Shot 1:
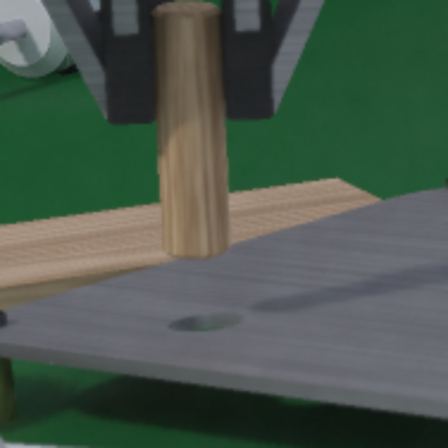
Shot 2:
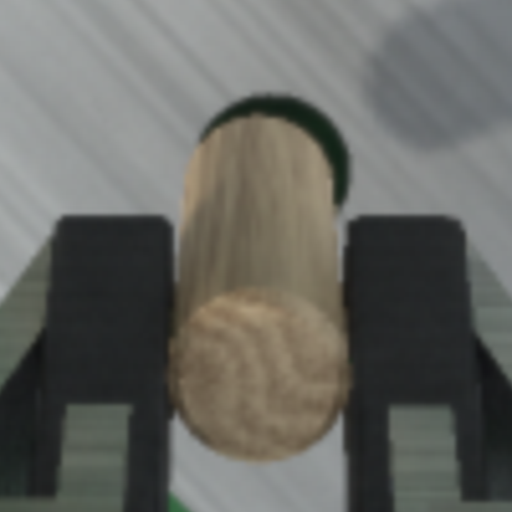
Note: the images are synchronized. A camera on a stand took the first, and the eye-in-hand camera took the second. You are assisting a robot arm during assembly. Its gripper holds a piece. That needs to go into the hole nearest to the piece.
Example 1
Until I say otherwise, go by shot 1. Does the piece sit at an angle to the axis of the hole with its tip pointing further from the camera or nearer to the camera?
Further
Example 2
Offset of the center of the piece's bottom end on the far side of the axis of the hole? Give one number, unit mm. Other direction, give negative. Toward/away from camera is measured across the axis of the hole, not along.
+1.1
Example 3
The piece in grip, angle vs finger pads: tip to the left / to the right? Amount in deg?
0°
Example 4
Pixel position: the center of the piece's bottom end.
[196, 251]
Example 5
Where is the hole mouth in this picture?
[207, 322]
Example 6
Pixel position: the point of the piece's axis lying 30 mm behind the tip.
[186, 13]
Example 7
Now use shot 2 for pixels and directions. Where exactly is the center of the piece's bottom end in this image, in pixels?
[258, 184]
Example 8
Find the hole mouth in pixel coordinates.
[271, 172]
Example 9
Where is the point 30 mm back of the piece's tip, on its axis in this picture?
[258, 374]
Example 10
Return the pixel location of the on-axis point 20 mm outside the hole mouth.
[252, 251]
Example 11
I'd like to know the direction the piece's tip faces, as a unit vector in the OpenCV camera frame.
[-0.01, -0.16, 0.99]
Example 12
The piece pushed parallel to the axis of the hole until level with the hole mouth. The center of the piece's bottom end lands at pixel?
[266, 153]
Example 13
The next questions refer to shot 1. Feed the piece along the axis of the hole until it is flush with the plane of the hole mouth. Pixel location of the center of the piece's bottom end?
[204, 320]
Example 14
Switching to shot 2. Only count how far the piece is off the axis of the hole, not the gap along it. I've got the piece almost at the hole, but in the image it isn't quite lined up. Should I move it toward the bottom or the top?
bottom
